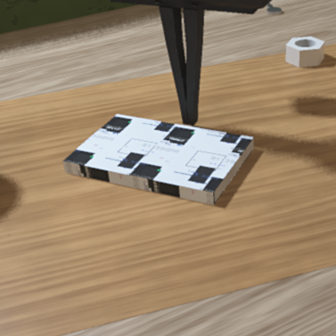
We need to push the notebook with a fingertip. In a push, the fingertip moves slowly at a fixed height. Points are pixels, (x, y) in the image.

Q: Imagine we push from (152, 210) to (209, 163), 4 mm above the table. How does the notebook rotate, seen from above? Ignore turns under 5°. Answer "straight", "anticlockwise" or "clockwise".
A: anticlockwise
